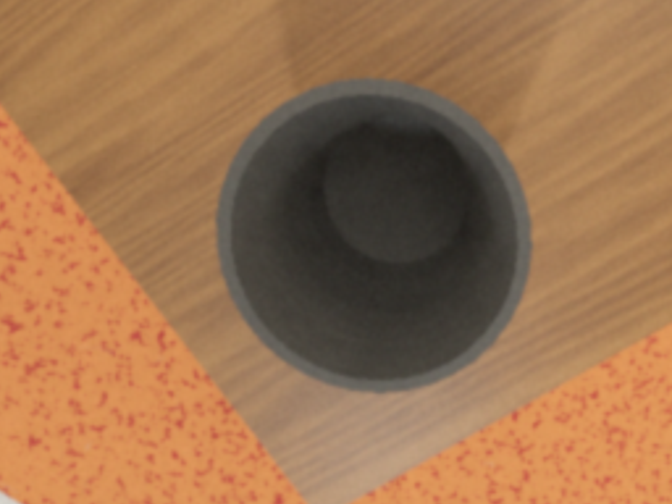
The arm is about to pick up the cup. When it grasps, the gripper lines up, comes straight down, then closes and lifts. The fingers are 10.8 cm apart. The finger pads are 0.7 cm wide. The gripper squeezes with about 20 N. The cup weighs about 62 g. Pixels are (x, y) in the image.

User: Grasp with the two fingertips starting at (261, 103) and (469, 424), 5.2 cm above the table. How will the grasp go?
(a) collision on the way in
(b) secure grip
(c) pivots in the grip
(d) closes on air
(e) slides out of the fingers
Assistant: b
